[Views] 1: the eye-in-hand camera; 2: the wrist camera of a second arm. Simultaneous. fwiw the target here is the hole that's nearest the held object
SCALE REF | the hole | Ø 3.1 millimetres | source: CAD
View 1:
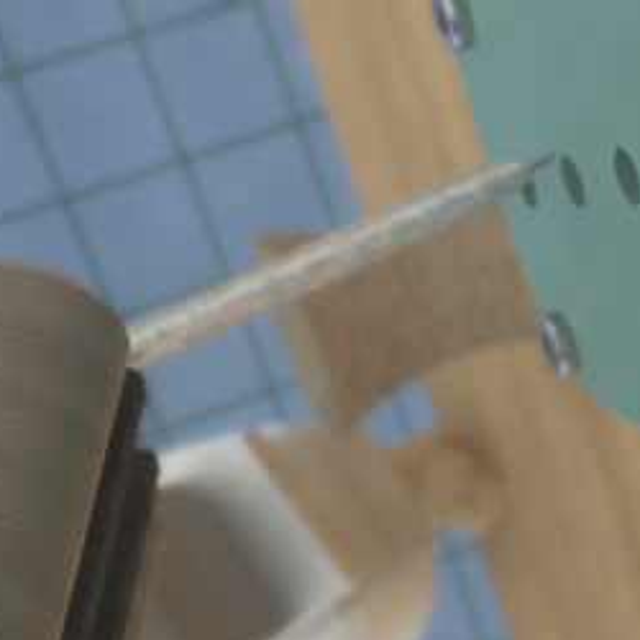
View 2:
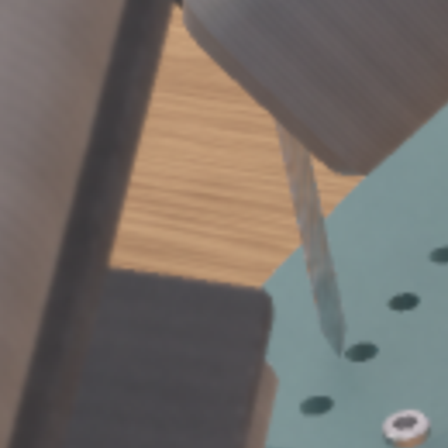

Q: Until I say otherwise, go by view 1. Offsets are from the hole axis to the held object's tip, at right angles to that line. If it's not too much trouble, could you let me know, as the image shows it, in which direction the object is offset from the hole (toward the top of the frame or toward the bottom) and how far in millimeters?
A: Toward the top of the frame, 1.7 mm

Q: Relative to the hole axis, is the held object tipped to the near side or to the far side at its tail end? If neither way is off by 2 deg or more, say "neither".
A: Far side

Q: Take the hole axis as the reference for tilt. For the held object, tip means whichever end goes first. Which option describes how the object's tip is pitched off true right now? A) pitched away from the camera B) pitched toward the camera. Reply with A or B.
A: B

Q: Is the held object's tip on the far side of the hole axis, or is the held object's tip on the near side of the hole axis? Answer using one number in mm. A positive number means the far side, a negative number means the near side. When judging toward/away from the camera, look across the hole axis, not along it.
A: 1.1

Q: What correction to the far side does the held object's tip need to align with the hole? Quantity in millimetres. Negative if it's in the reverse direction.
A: -1.1

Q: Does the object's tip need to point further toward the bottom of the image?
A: Yes
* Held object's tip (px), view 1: (553, 155)
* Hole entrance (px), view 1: (572, 181)
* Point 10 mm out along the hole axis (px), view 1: (406, 240)
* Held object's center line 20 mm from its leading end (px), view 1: (225, 306)
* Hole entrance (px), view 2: (361, 352)
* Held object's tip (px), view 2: (339, 356)
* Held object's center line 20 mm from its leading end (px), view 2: (302, 183)
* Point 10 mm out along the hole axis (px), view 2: (341, 258)
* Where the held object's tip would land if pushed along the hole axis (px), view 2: (339, 357)
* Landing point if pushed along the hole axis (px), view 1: (556, 154)

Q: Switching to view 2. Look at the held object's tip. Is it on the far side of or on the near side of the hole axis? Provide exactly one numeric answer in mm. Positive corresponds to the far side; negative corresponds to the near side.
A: -0.1

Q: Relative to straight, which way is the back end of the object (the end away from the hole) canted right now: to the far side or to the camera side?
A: Camera side

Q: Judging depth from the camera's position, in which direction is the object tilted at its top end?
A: Toward the camera's position
